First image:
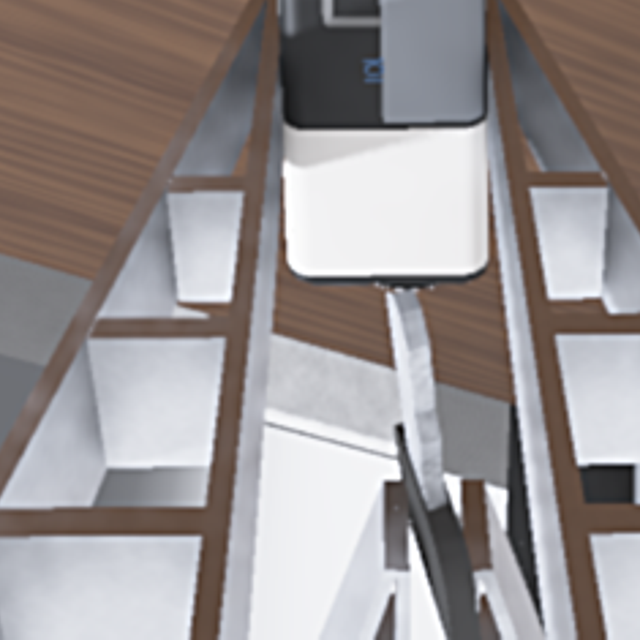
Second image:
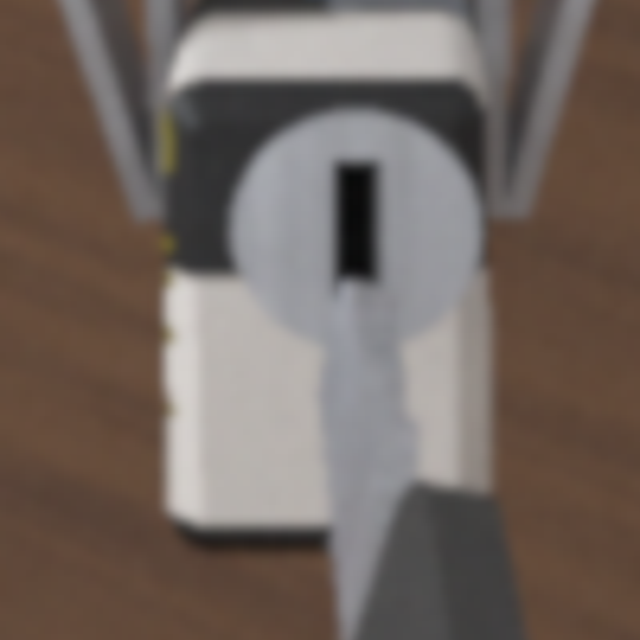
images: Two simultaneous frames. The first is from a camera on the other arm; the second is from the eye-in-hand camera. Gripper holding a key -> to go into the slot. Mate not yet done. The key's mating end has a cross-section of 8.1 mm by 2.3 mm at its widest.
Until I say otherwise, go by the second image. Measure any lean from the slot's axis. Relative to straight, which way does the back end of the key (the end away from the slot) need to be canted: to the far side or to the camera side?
Camera side
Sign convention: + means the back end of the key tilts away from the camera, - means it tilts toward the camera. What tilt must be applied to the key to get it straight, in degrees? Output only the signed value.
-10
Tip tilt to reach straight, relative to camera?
10° away from the camera.
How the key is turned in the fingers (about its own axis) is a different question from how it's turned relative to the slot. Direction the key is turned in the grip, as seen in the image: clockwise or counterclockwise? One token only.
clockwise
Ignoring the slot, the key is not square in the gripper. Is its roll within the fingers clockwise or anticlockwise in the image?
Clockwise
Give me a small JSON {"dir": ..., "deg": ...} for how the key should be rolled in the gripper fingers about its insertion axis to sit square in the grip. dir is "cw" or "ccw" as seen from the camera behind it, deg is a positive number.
{"dir": "ccw", "deg": 16}
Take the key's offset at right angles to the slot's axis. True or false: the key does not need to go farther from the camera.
True
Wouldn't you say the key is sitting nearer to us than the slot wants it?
No
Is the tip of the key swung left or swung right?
It's swung left.
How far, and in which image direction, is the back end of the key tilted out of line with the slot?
5° to the right
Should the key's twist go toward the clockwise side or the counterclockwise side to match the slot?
counterclockwise
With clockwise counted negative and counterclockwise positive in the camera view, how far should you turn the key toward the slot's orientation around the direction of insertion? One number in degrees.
+16°
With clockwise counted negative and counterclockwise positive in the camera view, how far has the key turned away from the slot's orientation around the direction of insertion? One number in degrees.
-16°
